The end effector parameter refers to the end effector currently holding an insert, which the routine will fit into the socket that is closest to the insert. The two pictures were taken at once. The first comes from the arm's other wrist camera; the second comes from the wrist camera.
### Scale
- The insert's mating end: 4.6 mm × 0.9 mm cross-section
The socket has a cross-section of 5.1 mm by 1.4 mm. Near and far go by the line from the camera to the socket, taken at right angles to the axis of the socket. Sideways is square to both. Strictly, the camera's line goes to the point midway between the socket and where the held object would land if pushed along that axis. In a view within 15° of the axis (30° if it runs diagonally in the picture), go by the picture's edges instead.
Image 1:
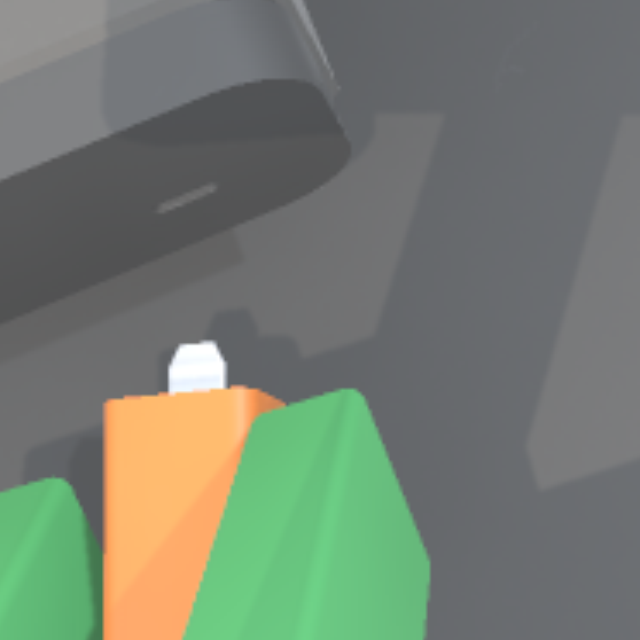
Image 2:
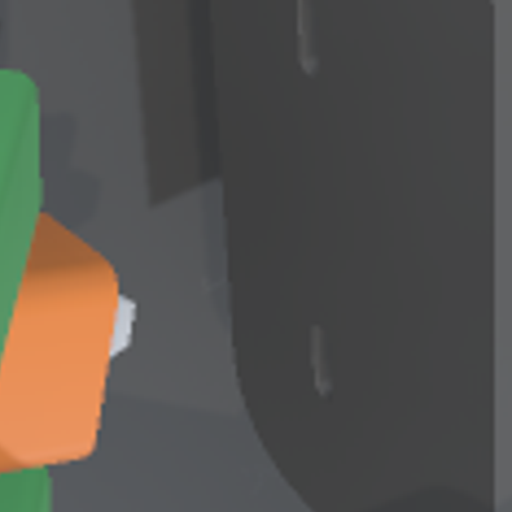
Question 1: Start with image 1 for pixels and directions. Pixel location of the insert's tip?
x=196, y=344
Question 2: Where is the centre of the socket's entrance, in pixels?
x=184, y=198
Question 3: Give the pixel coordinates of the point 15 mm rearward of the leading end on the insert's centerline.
x=198, y=541
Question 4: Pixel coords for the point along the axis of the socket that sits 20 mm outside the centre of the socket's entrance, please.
x=273, y=440
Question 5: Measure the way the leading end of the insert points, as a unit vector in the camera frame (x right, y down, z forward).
[-0.06, -0.96, 0.29]
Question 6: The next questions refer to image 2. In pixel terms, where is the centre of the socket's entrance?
x=322, y=363
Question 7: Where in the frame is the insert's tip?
x=128, y=323
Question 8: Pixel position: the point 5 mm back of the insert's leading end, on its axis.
x=54, y=334
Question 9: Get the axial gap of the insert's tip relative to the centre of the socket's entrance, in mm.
9 mm
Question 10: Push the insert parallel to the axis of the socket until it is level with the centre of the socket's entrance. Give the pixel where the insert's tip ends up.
x=261, y=260
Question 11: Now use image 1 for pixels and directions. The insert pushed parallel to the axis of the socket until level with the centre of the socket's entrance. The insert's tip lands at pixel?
x=159, y=240
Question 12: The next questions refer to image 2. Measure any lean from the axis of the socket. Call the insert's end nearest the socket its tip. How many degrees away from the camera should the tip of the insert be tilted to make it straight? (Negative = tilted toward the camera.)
-13°
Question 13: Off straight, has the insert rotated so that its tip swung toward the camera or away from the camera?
Away from the camera
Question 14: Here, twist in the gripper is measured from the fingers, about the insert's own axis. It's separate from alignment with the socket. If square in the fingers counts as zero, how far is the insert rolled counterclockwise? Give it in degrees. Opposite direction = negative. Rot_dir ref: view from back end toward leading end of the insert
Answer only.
0
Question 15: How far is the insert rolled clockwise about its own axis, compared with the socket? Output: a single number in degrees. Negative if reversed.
-6
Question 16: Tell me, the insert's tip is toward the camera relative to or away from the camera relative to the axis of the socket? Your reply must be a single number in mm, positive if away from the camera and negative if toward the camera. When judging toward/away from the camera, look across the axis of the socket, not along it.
1
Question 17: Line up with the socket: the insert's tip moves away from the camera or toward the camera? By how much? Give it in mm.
toward, 1 mm
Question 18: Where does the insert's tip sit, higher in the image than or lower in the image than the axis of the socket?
higher
